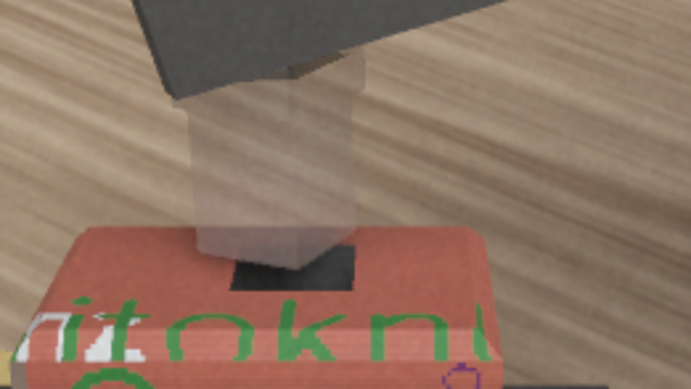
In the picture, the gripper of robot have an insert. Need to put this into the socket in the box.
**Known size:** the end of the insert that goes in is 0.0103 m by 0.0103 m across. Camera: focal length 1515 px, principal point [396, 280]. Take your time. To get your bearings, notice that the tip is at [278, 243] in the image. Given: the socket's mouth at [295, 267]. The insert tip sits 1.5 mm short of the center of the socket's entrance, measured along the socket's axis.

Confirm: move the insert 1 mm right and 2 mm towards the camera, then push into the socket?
No. Roll the insert 27 degrees counterclockwise, as seen from its rear end. Then make that move, and slide it straight in.
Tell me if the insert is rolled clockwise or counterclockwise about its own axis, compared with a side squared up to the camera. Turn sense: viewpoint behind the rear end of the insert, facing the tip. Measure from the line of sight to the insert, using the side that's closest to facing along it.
clockwise
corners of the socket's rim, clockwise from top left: [240, 245], [356, 245], [353, 290], [229, 290]
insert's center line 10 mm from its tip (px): [272, 135]
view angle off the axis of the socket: 68 degrees
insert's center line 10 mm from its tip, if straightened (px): [275, 135]
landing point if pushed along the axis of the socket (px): [279, 258]
